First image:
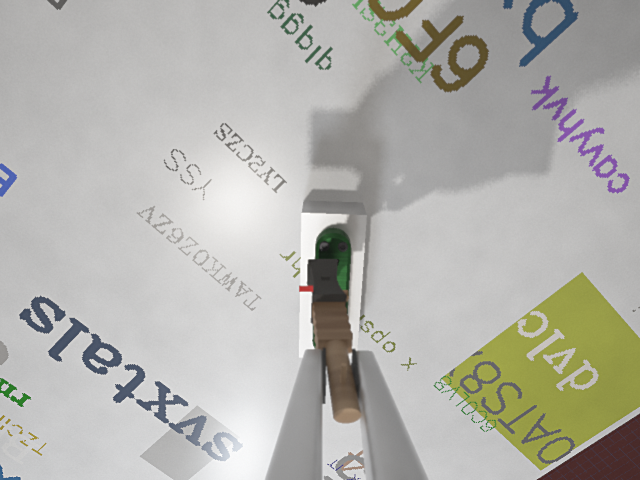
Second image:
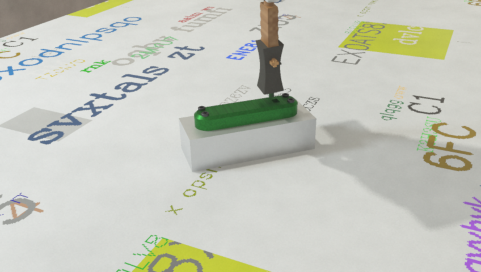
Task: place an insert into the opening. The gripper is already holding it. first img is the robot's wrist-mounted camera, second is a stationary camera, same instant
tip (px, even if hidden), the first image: (321,266)
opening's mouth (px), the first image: (332,262)
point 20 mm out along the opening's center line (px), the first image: (333,283)
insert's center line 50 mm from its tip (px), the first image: (333,335)
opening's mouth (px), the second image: (275,100)
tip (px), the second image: (270,95)
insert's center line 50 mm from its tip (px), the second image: (269,15)
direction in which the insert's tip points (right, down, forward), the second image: [0.05, 0.83, 0.55]
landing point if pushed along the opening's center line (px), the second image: (270,97)
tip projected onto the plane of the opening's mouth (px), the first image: (321,265)
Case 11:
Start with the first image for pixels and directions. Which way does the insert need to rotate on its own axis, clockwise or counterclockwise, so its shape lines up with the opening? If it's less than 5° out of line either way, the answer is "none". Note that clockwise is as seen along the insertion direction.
none
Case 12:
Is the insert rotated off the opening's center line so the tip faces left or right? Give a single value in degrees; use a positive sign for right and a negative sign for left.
-5
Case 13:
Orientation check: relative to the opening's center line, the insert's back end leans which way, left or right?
right
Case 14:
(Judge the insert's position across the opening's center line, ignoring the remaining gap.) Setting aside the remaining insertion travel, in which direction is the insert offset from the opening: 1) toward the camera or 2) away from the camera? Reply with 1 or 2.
2
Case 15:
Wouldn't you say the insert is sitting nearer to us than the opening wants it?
No
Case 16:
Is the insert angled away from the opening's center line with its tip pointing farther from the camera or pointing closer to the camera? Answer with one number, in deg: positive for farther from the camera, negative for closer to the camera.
-4
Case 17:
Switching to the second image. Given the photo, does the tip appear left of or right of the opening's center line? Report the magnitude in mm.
left, 3.1 mm
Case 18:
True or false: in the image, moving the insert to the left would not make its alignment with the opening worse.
False
